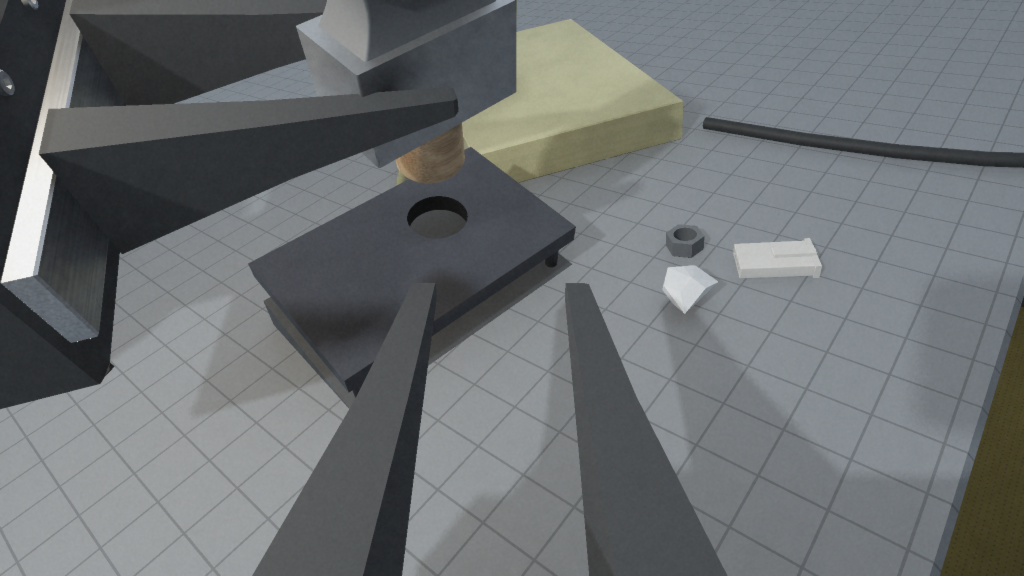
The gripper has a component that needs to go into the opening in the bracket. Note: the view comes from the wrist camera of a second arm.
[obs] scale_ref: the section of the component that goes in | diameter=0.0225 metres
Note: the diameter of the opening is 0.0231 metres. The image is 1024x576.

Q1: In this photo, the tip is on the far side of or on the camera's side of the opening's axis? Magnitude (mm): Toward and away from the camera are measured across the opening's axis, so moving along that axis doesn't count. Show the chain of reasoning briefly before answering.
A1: Tip at [430, 160], opening at [437, 216]
Gap along the axis ≈ 34.4 mm
Pushed straight in, it lands at [437, 233]
Its miss has a component of 17.0 px towards the camera
Scale that way ≈ 1.89 px/mm
Offset = 17.0 / 1.89 = 9.0 mm
Final answer: camera's side, 9.0 mm
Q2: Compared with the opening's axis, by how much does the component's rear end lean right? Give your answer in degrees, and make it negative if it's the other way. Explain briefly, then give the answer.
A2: Tip at [430, 160]
50 mm back along its center line: [409, 14]
If it were straight, that would be at [416, 9]
The difference has a component of 7.1 px left
At about 3.86 px/mm, that's 7.1 / 3.86 = 1.8 mm
Its rear end leans asin(1.8 / 50) = 2° that way, so its tip points right
Final answer: -2
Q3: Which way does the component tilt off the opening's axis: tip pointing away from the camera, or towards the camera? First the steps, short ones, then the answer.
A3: If it were straight, the component would be seen about 51° from end-on
It's seen about 48° from end-on
Its rear end leans 51 - 48 = 3° towards the camera, so its tip points away from the camera
Final answer: away
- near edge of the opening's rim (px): [439, 238]
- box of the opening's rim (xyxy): [407, 196, 467, 238]
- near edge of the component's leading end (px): [433, 183]
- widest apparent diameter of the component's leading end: 65 px
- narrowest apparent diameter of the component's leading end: 44 px
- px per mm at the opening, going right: 2.6
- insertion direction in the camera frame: [-0.03, 0.63, 0.78]
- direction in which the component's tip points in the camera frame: [0.00, 0.59, 0.81]
